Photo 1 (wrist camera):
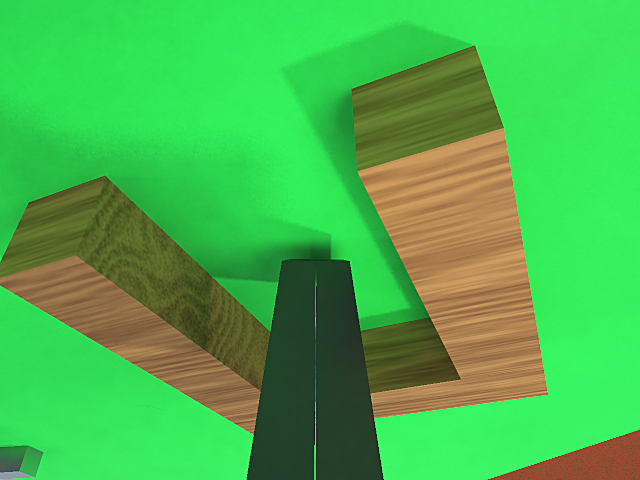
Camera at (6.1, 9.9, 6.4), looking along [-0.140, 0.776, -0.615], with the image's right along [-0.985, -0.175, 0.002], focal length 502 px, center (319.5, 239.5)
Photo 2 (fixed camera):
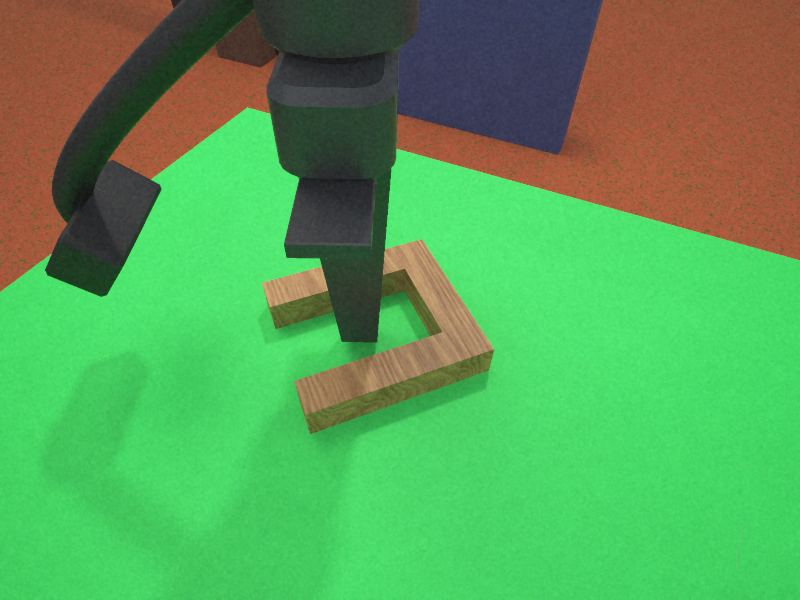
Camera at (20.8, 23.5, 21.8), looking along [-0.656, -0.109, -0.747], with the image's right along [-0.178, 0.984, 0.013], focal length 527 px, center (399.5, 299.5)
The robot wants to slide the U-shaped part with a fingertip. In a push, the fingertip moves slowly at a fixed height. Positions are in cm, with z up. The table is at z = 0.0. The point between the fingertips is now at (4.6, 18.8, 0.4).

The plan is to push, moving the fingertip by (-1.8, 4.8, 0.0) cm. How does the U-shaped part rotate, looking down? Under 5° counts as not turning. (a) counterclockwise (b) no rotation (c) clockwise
b
